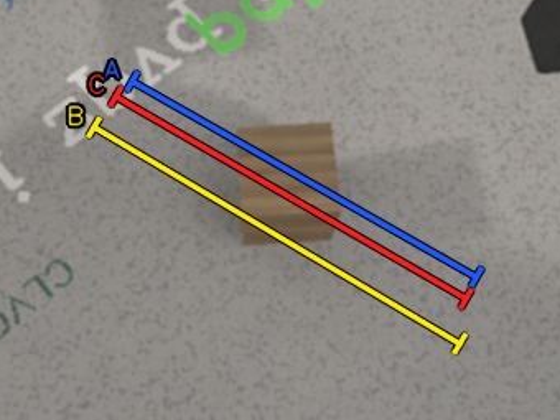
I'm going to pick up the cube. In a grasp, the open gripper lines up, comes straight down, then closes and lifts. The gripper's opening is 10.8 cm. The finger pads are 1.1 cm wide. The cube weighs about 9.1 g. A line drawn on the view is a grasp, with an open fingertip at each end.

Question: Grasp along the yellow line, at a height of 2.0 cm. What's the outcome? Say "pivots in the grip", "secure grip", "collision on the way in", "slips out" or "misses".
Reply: slips out
